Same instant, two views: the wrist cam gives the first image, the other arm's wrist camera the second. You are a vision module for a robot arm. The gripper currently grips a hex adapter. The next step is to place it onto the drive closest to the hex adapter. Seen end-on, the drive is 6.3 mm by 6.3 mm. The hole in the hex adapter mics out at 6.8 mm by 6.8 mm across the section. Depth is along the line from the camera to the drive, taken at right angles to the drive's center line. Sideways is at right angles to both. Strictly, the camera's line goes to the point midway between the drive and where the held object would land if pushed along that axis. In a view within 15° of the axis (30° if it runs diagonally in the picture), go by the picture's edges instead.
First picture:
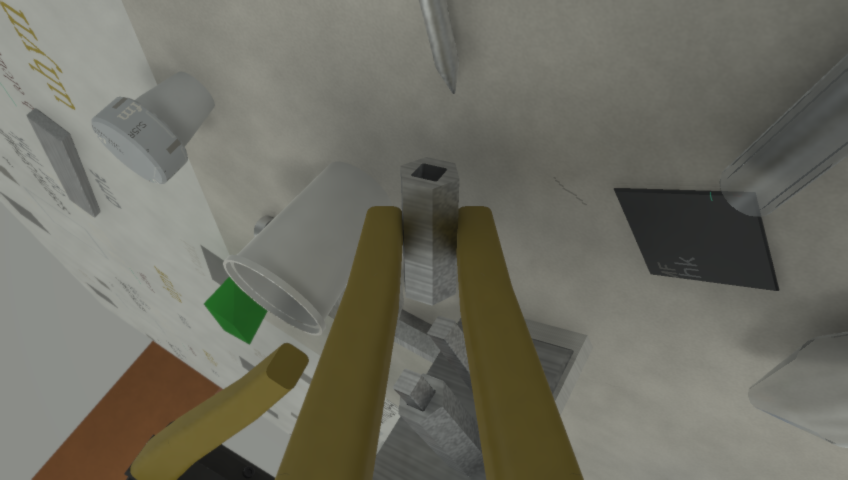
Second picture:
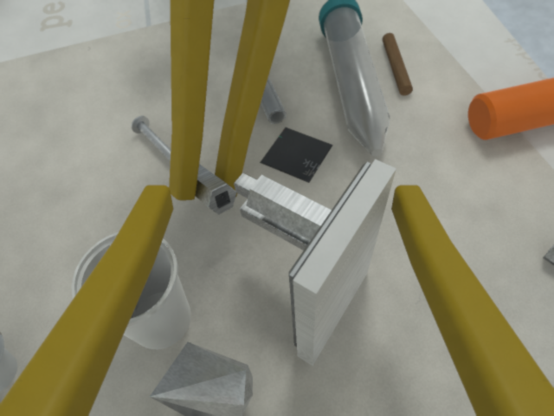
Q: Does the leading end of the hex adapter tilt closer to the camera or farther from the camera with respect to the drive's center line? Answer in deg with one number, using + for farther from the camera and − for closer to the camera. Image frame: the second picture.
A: -25.6
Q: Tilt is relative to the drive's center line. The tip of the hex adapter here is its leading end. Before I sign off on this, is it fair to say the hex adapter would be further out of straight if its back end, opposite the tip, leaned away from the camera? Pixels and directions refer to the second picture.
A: Yes
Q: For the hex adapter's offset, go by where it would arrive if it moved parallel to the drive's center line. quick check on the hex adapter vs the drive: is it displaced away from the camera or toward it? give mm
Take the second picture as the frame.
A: away from the camera, 3.8 mm
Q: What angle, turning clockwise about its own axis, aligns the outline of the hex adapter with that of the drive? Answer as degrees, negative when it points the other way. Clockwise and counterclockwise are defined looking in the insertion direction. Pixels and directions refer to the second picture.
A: 11.8
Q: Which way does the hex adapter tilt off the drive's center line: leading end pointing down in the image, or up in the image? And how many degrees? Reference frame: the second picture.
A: down, 5.7°
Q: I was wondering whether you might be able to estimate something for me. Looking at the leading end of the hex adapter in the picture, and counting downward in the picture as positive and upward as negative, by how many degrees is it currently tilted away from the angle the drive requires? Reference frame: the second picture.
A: +5.7°
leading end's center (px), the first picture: (429, 287)
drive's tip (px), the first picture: (441, 327)
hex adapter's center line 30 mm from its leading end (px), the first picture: (429, 191)
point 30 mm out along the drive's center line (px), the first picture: (391, 258)
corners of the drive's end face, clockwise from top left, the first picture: (438, 315), (455, 320), (444, 339), (426, 333)
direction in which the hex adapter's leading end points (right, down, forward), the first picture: [0.00, 0.82, 0.58]
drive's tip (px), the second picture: (245, 207)
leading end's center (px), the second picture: (222, 199)
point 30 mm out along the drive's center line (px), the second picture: (191, 178)
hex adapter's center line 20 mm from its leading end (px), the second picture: (202, 183)
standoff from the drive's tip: 12.9 mm
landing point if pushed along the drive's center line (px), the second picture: (246, 212)
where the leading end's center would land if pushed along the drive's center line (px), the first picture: (448, 315)
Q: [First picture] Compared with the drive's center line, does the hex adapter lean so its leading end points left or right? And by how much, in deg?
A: left, 25.9°
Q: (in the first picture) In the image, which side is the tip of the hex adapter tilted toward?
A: Left
